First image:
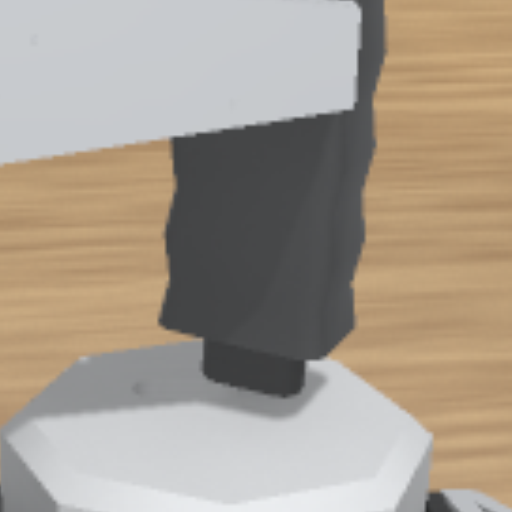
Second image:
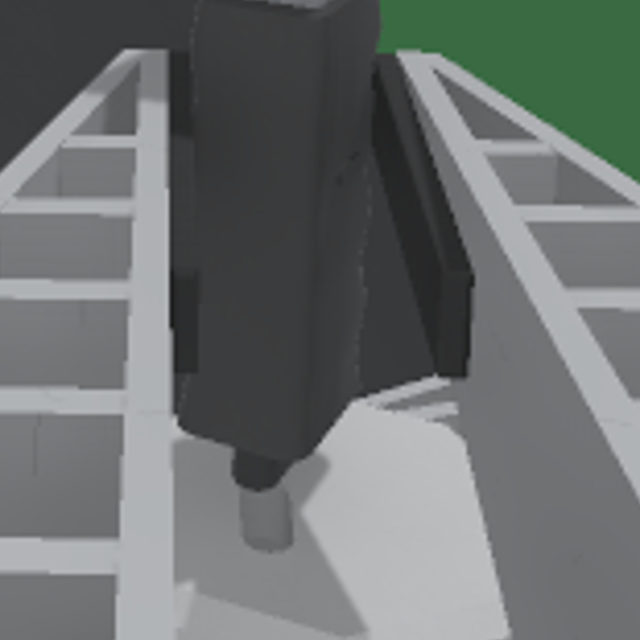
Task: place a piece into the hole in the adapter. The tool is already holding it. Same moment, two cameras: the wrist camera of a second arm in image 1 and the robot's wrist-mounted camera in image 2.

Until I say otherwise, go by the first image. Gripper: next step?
Tilt the piece's back end 2° to the left, pivoting on its tip. Turn it 26° anticlockwise, as seen from its back end. Shift the piece 5.5 mm to the left. Then push it straight in.
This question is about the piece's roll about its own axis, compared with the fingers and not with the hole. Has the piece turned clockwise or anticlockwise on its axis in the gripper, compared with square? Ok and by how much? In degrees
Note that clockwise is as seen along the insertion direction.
26° clockwise
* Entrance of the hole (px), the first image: [186, 389]
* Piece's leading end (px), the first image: [251, 381]
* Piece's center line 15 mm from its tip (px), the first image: [267, 212]
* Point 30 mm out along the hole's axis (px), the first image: [199, 38]
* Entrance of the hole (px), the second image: [266, 515]
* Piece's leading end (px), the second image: [268, 463]
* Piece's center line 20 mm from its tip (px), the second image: [278, 234]
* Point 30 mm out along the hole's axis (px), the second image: [282, 160]
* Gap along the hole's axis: 1.0 mm
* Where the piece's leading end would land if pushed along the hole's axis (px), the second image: [267, 474]
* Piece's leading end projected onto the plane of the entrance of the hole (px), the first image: [251, 392]
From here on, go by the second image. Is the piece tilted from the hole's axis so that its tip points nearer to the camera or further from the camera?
Nearer
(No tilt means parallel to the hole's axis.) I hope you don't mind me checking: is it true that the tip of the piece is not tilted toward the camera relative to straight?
No
